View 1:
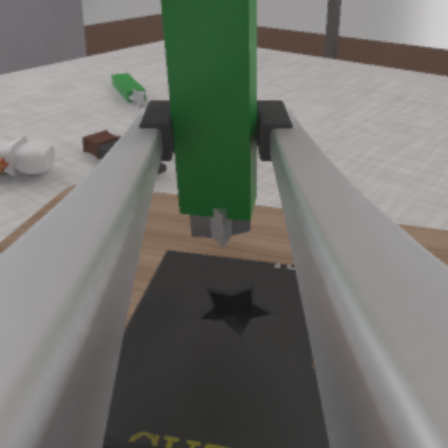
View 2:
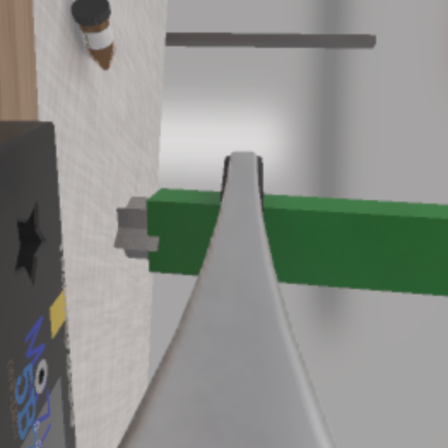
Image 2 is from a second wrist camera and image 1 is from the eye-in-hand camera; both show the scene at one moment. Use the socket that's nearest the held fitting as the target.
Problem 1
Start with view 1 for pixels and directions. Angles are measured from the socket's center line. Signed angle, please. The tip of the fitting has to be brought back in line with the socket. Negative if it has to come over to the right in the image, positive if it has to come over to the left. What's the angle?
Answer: 1.9°

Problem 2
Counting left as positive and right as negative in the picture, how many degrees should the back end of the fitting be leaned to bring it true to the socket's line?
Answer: -1.9°

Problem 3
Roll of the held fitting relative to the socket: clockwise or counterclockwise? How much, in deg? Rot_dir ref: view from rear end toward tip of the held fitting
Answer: clockwise, 0.3 degrees

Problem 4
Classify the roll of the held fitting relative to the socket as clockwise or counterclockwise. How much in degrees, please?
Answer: clockwise, 0.3 degrees

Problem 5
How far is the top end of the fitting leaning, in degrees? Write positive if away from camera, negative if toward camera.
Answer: -9.3°

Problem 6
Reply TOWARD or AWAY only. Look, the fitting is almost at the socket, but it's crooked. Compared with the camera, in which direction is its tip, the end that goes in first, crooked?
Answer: AWAY

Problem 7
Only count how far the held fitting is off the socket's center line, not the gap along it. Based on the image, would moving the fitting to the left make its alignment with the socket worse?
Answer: Yes

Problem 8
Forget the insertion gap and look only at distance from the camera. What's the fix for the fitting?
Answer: Move it toward the camera.
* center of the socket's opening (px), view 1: (234, 306)
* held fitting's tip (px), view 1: (220, 228)
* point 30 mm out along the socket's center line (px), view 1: (235, 211)
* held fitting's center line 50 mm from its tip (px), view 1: (212, 53)
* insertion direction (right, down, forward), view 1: [0.00, 0.94, 0.34]
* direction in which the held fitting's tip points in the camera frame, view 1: [0.04, 0.88, 0.48]
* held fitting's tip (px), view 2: (124, 227)
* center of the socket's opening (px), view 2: (30, 244)
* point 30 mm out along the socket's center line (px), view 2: (149, 245)
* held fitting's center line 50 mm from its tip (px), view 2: (323, 240)
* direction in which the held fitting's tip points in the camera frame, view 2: [-0.99, -0.05, 0.16]
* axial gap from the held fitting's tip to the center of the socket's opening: 23.7 mm
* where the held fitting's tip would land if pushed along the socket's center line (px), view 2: (31, 225)
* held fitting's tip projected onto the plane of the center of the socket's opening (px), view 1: (220, 301)
